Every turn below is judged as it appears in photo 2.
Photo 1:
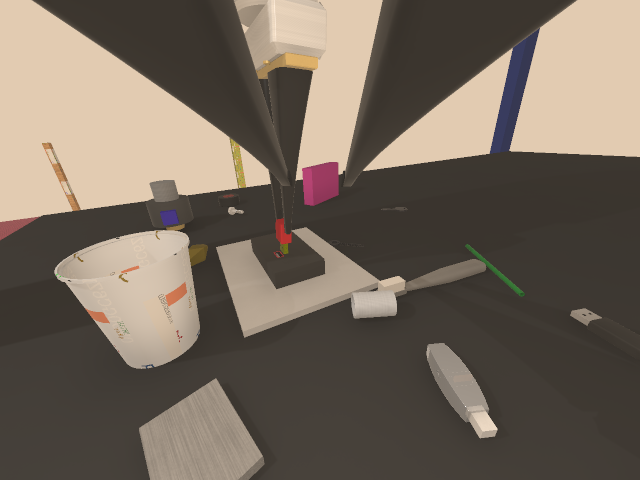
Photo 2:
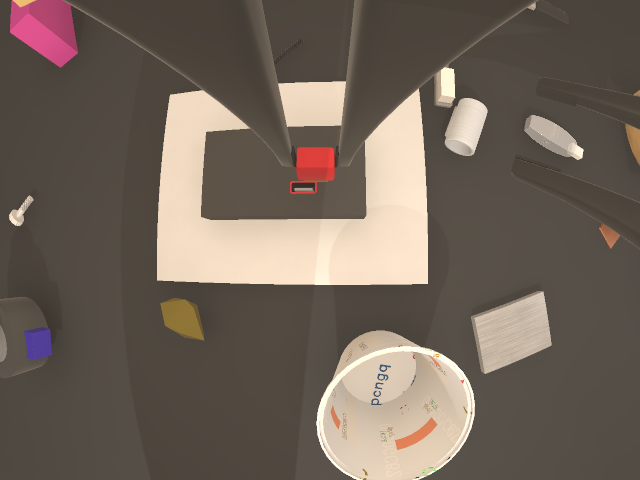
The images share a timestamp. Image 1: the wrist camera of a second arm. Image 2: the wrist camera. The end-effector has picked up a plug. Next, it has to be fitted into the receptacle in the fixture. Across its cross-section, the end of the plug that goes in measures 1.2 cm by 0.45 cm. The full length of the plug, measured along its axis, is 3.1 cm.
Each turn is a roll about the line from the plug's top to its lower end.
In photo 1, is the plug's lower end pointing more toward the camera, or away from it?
away
